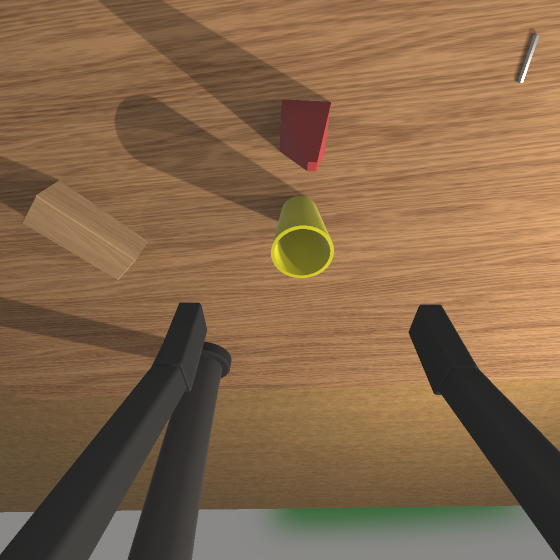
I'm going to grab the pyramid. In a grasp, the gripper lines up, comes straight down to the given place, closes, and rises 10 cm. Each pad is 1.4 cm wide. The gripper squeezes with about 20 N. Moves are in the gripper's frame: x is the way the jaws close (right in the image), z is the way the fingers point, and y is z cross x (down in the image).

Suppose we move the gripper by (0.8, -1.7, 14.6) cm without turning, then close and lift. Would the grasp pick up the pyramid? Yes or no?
Yes

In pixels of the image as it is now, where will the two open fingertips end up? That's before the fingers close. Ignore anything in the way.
(252, 160) and (365, 160)

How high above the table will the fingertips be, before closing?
9.4 cm

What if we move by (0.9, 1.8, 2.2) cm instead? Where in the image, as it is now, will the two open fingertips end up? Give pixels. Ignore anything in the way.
(238, 309) and (407, 310)

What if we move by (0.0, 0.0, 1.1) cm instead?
(209, 298) and (403, 300)
